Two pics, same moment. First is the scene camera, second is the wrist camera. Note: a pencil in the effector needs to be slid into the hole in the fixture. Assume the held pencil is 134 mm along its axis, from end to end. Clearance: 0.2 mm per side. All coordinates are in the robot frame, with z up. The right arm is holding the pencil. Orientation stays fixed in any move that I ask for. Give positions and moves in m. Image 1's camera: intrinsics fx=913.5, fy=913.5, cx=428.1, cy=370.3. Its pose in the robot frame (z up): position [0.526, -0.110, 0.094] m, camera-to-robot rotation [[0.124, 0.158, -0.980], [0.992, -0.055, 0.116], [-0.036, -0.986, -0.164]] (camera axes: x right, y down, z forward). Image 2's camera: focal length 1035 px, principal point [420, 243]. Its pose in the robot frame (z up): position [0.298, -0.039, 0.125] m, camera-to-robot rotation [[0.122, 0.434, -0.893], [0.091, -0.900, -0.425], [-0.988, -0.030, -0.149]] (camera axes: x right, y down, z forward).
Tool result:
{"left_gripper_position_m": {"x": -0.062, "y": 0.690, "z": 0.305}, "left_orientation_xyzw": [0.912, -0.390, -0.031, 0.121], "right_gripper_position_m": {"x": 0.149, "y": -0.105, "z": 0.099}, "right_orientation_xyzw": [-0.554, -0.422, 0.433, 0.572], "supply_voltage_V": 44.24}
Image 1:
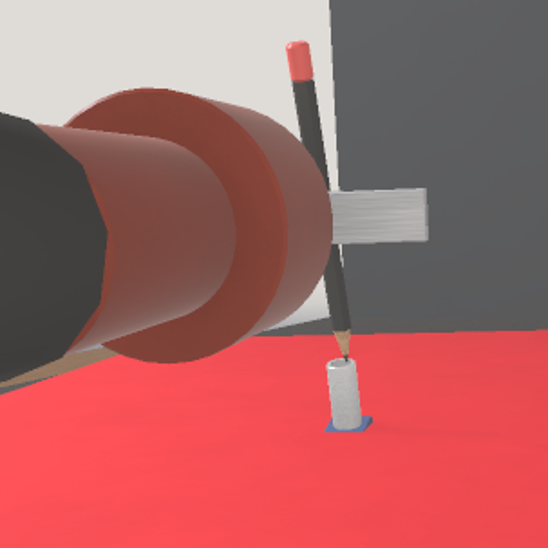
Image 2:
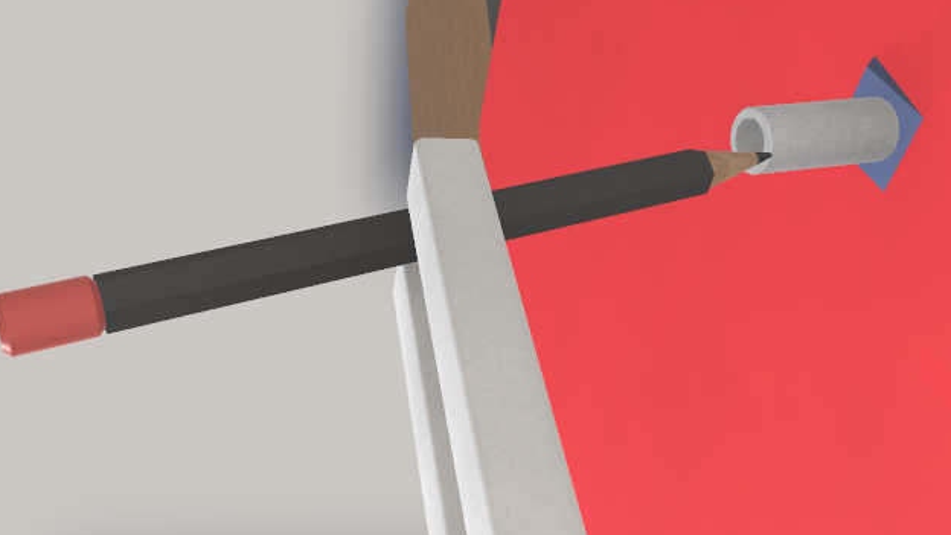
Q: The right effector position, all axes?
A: {"x": 0.149, "y": -0.105, "z": 0.099}

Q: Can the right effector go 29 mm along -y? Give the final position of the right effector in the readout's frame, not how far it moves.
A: {"x": 0.149, "y": -0.134, "z": 0.099}

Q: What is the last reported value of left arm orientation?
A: [0.912, -0.390, -0.031, 0.121]
